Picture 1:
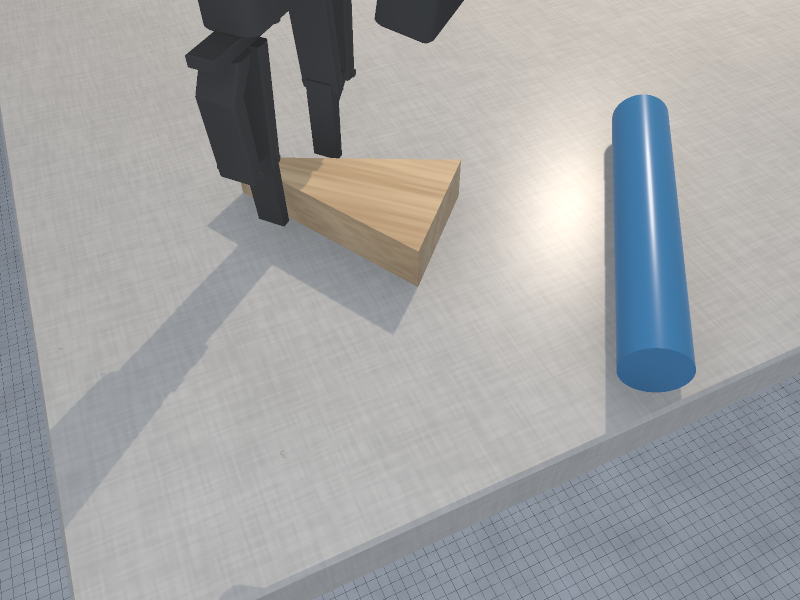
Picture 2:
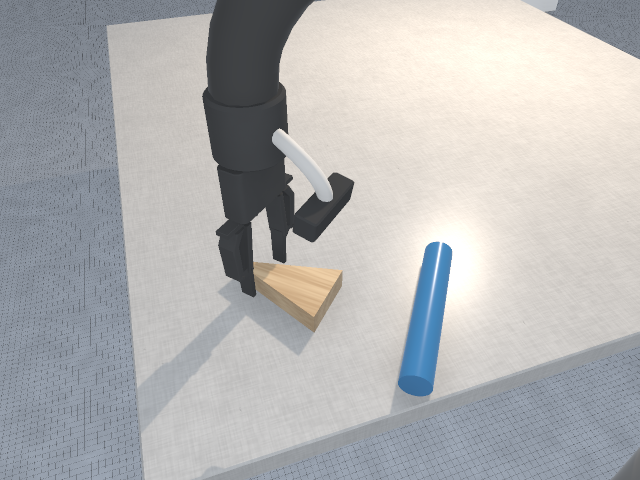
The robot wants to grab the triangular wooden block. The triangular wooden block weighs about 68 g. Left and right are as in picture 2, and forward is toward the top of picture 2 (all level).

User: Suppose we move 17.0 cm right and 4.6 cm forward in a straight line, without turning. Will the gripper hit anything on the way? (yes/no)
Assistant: yes
